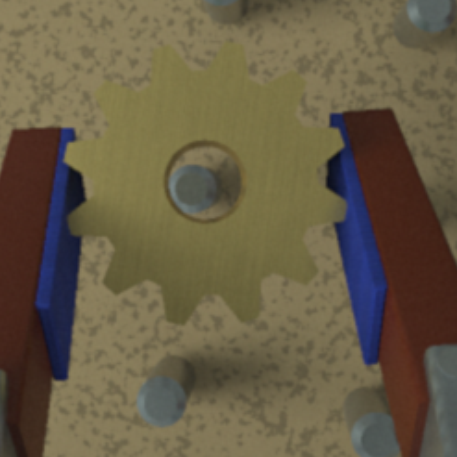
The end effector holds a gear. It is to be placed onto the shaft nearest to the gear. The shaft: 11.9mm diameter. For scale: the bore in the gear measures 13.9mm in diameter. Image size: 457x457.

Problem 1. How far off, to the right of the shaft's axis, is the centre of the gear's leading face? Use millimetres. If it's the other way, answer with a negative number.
7

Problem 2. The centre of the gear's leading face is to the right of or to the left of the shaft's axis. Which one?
Right

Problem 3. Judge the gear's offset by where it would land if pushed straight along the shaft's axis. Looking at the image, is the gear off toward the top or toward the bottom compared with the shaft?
It's off toward the top of the image.

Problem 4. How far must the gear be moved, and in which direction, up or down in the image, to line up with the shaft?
1 mm down

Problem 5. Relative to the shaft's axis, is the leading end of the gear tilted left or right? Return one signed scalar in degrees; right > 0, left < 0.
-4

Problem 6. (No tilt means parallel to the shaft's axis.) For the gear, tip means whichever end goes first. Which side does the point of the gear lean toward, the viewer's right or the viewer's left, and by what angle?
The viewer's left, 4°

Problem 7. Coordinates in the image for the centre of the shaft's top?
(191, 188)

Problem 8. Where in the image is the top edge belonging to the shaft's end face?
(191, 172)

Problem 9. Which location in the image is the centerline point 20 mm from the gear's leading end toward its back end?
(205, 181)

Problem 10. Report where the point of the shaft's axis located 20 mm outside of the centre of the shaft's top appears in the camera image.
(182, 189)

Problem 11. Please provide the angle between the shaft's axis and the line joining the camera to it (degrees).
5°

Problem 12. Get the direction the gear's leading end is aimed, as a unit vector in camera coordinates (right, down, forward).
[0.01, 0.08, 1.00]

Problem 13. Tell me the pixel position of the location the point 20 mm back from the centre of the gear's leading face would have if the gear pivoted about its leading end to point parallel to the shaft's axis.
(196, 182)

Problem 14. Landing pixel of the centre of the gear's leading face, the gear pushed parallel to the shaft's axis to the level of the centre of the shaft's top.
(218, 183)
